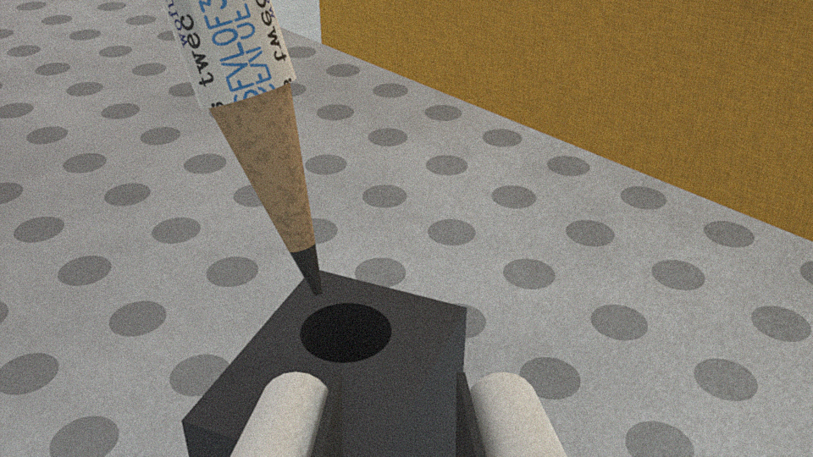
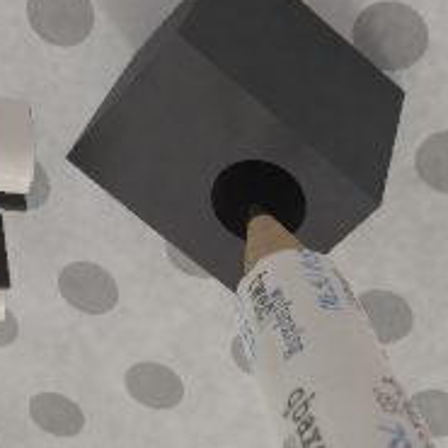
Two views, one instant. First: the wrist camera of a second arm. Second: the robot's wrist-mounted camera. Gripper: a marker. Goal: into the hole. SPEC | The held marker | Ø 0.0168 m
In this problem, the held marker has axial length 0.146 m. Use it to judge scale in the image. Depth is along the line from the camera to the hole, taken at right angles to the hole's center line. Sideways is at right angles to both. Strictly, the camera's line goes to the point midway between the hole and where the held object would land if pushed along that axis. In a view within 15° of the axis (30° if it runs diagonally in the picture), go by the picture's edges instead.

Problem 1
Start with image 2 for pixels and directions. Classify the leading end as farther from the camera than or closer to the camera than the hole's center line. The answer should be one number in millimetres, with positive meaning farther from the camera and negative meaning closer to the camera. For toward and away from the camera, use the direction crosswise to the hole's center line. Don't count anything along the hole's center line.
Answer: -4.7
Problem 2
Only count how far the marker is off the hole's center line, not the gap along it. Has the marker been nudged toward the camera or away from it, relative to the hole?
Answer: Toward it
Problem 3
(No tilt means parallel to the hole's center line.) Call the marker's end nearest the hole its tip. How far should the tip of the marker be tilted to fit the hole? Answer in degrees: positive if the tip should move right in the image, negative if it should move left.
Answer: +14.8°
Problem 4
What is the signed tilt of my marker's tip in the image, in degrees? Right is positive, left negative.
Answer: -14.8°
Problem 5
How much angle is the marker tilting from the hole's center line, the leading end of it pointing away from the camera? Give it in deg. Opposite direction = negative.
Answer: 17.1
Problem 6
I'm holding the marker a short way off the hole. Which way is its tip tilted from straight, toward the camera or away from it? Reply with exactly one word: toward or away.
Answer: away
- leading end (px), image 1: (318, 293)
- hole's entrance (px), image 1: (345, 331)
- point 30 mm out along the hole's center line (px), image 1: (339, 194)
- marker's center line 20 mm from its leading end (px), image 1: (282, 191)
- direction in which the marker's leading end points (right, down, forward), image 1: [0.28, 0.91, 0.29]
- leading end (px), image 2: (254, 208)
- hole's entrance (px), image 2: (258, 202)
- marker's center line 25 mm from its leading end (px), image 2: (278, 268)
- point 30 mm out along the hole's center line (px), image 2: (221, 303)
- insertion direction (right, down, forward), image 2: [0.02, -0.49, 0.87]
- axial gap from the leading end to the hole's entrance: 9.1 mm
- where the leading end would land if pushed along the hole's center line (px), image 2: (265, 181)
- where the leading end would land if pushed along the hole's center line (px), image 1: (321, 331)
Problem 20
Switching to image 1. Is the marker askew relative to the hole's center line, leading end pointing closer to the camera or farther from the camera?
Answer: closer
